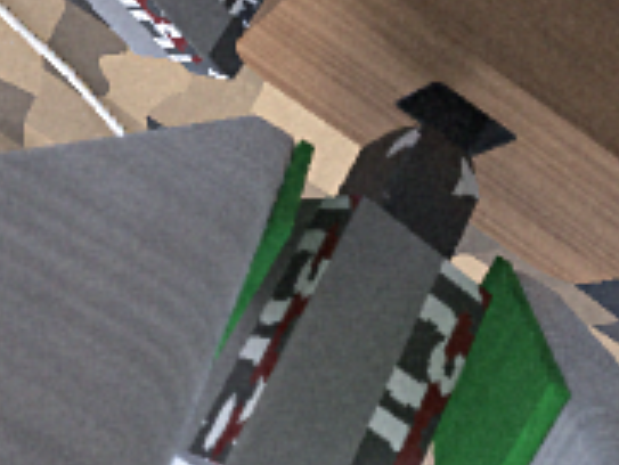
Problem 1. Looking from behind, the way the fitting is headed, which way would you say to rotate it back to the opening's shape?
Counterclockwise.
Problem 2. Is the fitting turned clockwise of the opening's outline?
Yes.
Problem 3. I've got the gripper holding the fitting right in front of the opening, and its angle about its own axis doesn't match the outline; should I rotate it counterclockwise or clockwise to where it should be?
Rotate it 10.4° counterclockwise.
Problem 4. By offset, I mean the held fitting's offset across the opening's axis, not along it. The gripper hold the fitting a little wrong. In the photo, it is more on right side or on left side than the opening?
Left side
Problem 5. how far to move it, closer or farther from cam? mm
farther, 2.3 mm
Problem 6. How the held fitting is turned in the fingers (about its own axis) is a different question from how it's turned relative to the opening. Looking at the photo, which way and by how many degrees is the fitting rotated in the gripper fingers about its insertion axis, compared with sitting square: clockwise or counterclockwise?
clockwise, 21.1°
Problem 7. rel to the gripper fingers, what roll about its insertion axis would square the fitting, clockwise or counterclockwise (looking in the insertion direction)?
counterclockwise
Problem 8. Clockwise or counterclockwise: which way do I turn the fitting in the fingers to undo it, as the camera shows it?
counterclockwise
